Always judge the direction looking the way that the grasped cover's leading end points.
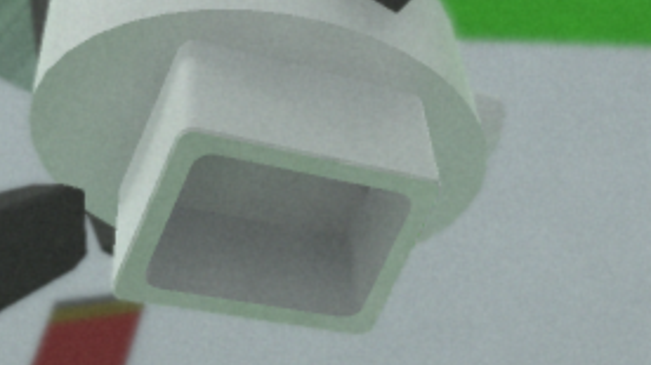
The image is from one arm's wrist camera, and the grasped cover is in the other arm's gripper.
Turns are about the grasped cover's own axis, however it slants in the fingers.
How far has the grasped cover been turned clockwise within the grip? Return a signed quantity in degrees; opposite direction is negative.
17
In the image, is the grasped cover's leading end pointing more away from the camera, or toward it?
Toward
